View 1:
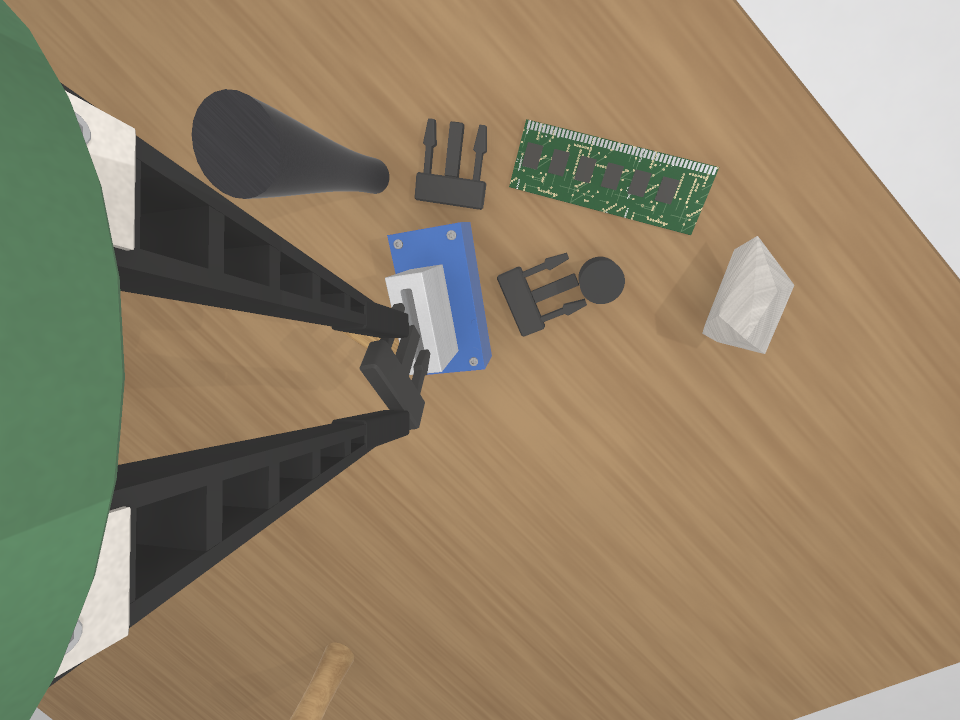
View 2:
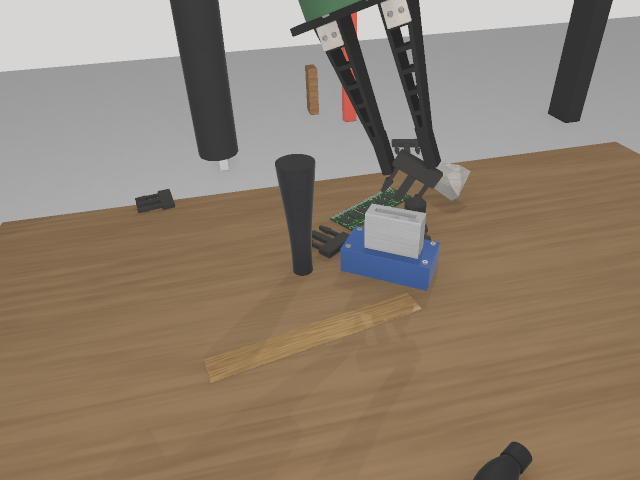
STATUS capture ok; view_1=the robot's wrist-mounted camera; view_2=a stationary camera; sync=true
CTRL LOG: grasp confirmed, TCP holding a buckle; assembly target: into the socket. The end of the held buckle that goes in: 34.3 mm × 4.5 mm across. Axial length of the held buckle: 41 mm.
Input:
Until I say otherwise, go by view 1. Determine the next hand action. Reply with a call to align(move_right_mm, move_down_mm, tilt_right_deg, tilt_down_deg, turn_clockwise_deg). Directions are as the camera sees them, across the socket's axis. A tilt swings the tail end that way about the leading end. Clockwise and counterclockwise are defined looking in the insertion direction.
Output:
align(-3.7, 1.1, -4, -26, 5)
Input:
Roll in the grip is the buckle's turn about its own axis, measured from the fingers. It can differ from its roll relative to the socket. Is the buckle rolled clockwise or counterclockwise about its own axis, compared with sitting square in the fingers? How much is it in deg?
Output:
12° counterclockwise
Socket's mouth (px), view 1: [413, 326]
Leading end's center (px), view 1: [412, 330]
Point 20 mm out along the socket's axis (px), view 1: [397, 337]
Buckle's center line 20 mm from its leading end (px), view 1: [402, 362]
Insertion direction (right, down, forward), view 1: [0.19, -0.32, 0.93]
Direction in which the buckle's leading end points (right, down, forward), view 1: [0.09, -0.71, 0.70]
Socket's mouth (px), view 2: [395, 213]
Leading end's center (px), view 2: [397, 198]
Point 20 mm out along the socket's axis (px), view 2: [396, 192]
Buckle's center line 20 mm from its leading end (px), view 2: [409, 181]
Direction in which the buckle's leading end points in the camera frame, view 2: [-0.38, 0.65, 0.66]
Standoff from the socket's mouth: 11.5 mm
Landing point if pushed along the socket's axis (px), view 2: [396, 210]
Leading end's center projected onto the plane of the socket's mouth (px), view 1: [421, 324]
